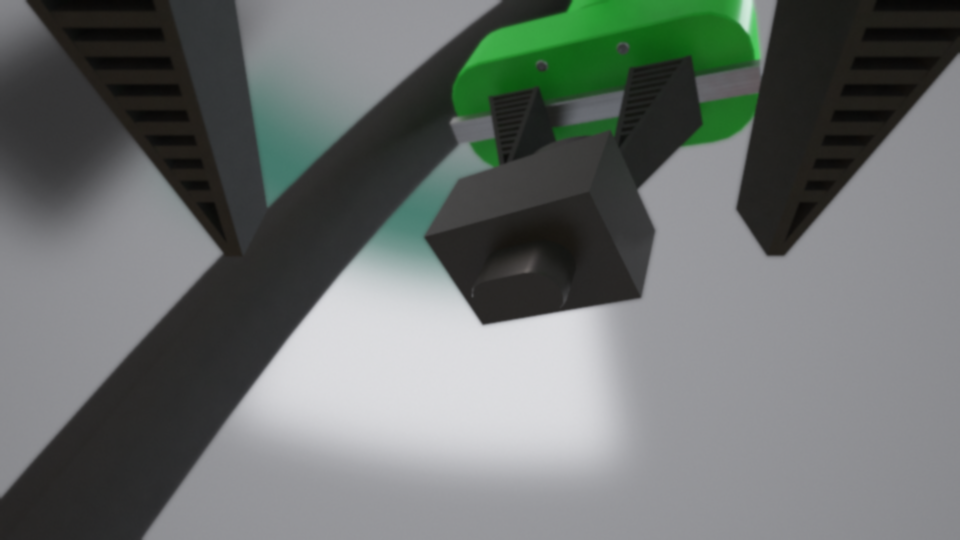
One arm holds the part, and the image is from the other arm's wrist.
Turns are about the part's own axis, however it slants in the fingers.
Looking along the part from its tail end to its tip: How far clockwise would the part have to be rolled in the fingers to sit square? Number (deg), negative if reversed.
-9
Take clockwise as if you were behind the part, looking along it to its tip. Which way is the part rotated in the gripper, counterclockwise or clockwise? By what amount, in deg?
Clockwise, 9°
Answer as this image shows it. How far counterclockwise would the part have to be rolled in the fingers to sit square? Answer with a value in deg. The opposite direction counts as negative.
-9
